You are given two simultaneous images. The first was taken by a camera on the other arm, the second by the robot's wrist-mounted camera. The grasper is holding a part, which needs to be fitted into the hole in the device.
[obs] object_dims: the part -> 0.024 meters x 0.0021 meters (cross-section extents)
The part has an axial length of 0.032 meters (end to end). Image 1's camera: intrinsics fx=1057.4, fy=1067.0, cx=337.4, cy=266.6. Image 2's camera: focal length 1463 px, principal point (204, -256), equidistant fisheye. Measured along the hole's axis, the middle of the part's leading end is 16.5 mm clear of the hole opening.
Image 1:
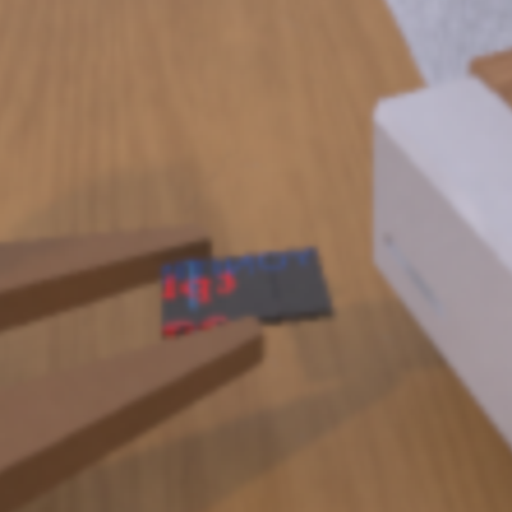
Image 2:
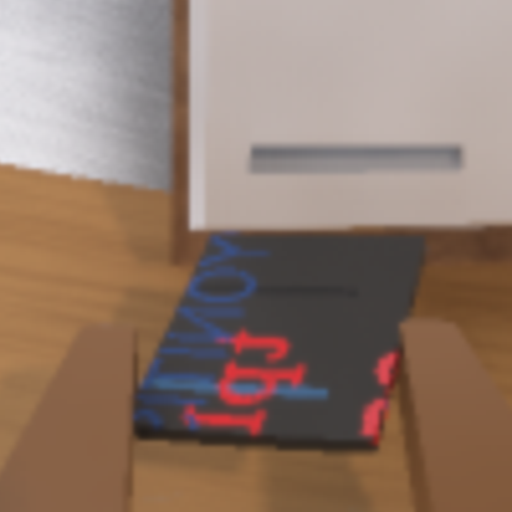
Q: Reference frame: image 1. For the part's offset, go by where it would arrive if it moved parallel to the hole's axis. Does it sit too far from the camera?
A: Yes.
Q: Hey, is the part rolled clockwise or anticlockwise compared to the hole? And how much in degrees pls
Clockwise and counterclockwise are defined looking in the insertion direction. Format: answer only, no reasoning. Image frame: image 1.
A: Anticlockwise, 10 degrees
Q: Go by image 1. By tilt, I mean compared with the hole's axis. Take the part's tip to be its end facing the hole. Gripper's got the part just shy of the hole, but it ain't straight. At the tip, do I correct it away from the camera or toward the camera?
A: Away
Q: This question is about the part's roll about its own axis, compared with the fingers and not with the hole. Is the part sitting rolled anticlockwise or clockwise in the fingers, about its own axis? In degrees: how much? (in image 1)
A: Anticlockwise, 9 degrees
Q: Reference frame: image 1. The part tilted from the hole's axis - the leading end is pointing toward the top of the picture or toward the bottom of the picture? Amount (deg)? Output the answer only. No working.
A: Down, 11 degrees
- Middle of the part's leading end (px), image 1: (325, 280)
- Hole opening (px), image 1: (413, 275)
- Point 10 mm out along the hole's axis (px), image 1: (367, 289)
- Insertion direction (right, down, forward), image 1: [0.91, -0.28, 0.30]
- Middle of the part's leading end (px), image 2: (317, 242)
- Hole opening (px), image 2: (357, 159)
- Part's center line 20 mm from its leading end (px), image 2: (276, 359)
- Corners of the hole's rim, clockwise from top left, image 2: (249, 147), (464, 145), (461, 171), (249, 173)
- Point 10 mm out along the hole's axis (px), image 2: (365, 208)
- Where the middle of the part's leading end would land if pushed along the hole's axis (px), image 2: (308, 158)
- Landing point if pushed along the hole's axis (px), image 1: (400, 257)
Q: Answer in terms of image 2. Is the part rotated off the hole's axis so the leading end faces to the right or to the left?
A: Right
